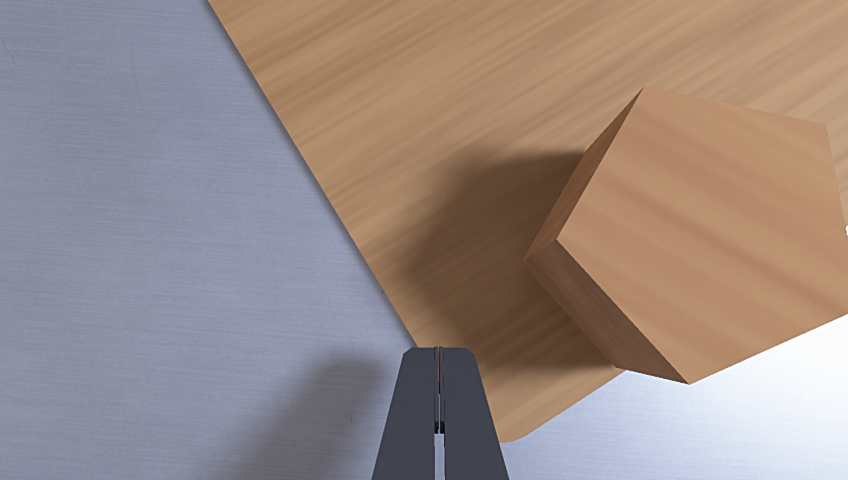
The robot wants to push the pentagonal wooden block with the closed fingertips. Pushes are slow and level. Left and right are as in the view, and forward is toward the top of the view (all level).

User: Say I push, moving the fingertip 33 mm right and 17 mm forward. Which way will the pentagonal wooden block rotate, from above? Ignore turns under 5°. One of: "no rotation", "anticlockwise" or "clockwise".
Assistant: no rotation
